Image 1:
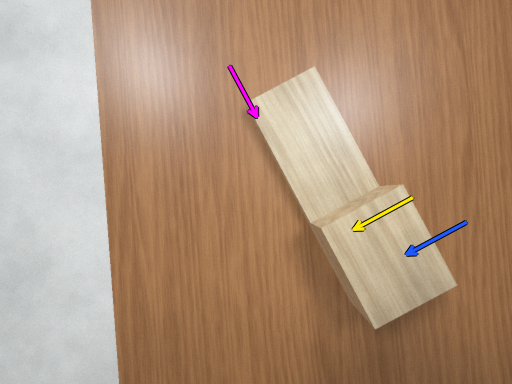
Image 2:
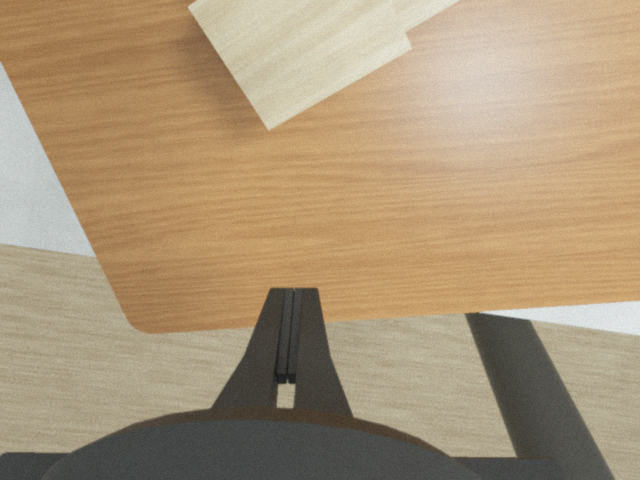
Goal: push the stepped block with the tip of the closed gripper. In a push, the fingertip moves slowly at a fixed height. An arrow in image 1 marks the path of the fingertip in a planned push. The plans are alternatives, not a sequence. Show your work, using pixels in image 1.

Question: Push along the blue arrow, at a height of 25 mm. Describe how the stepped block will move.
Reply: Center of mass: [355, 218]
Path: [465, 222] to [407, 254]
Looking along the push, its line passes 32 mm left of the center of mass.
Pushing on the left turns it clockwise.
Answer: It slides, and turns clockwise by about 10° (seen from above).

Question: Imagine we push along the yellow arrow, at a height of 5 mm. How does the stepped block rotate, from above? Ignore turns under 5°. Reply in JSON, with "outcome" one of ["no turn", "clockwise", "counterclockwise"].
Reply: Center of mass: [355, 218]
Path: [412, 197] to [354, 229]
Looking along the push, its line passes 9 mm left of the center of mass.
Pushing on the left turns it clockwise.
Answer: {"outcome": "clockwise"}
